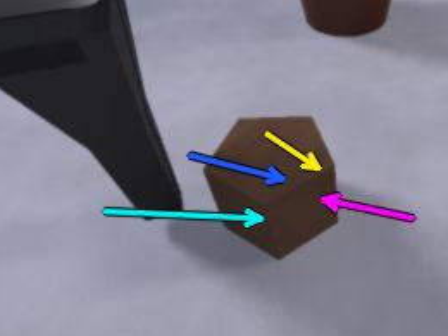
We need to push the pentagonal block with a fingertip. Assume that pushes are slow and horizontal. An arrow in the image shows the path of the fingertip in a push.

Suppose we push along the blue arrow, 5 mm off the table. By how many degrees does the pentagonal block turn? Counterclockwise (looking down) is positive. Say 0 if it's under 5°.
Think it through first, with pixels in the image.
The push goes from (190, 155) to (282, 178).
In the image, it goes mostly right.
The center of mass is at (277, 183). Projected to the push's height, it's at (281, 202).
The push's line passes above the center of mass.
Pushing right, above the center of mass, turns it clockwise.
Answer: -36
